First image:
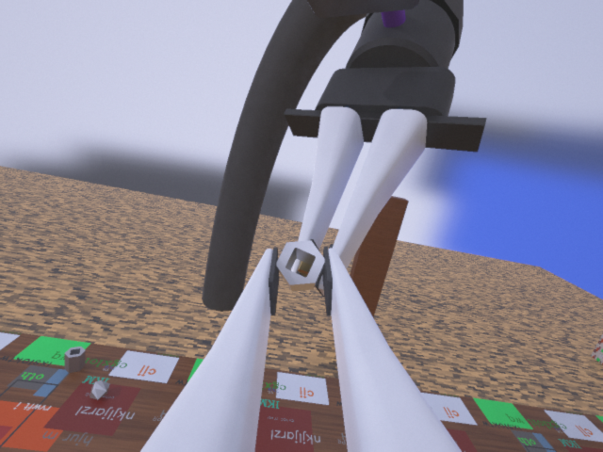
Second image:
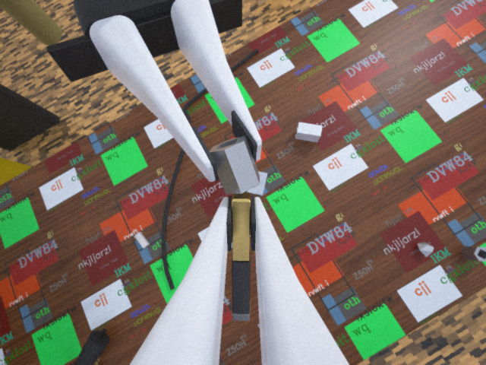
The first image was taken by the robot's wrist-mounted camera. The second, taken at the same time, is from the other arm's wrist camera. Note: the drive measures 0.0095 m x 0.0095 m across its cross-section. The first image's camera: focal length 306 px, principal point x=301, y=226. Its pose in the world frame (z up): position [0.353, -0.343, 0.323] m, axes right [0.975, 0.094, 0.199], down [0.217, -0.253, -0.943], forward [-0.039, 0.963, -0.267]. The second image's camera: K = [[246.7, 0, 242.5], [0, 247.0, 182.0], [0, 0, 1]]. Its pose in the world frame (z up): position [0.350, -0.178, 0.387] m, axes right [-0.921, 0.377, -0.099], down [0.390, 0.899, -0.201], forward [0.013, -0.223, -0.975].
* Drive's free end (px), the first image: x=308, y=264
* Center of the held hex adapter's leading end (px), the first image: x=301, y=271
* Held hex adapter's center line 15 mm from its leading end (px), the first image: x=300, y=265
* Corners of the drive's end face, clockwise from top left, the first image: x=304, y=255, x=318, y=259, x=312, y=274, x=298, y=269
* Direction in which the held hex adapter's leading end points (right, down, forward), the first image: [0.01, 0.32, 0.95]
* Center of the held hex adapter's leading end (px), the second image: x=243, y=185
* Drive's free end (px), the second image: x=241, y=195
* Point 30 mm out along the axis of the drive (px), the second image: x=241, y=136
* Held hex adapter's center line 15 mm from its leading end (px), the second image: x=233, y=158
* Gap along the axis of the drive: 3.4 mm
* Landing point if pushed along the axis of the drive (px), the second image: x=243, y=191
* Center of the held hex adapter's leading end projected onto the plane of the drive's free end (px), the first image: x=303, y=273

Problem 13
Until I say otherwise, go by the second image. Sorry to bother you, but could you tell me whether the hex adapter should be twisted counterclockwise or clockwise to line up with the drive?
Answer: Counterclockwise

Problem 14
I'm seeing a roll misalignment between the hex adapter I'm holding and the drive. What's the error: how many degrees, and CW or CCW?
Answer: 2° CW

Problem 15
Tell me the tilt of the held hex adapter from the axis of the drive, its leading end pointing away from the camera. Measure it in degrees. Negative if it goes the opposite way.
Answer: -1

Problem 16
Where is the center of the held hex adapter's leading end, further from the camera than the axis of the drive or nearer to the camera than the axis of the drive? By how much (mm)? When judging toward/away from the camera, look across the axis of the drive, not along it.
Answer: 5.2 mm further

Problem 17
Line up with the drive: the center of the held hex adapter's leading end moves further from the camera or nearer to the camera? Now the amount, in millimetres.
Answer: 5.2 mm nearer

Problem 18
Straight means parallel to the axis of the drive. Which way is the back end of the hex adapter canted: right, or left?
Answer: It's canted left.

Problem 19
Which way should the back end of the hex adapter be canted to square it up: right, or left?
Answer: It should be canted right.

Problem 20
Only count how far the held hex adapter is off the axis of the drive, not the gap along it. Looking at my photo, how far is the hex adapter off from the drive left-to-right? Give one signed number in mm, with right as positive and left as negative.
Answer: +0.9 mm

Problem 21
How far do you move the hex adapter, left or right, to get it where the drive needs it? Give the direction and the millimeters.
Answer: 0.9 mm left
